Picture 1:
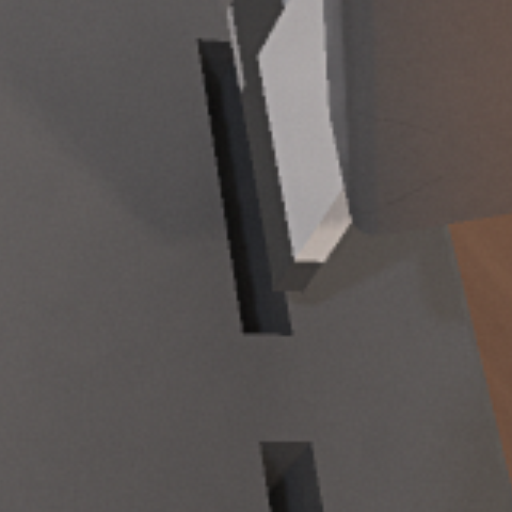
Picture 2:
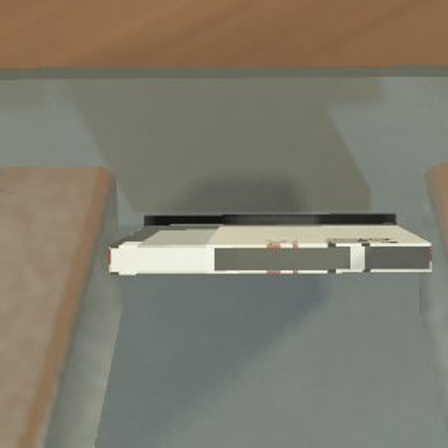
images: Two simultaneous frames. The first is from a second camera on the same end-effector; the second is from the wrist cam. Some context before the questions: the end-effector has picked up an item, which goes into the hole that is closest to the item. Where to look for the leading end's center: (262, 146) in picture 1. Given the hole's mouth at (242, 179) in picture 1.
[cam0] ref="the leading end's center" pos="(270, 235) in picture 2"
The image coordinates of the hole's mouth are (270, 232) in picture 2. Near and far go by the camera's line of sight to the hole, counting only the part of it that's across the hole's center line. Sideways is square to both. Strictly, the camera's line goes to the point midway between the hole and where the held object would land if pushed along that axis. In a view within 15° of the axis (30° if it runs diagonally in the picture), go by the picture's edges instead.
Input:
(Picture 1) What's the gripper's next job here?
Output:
It's lined up and straight, so slide it straight in.
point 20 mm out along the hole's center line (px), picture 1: (342, 10)
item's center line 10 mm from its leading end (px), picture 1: (311, 62)
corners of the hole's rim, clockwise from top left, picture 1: (196, 38), (242, 43), (292, 335), (242, 334)
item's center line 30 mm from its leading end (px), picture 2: (270, 256)
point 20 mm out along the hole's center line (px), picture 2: (270, 245)
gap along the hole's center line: 4.3 mm
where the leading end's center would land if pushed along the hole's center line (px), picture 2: (270, 232)
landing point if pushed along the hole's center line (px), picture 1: (242, 179)
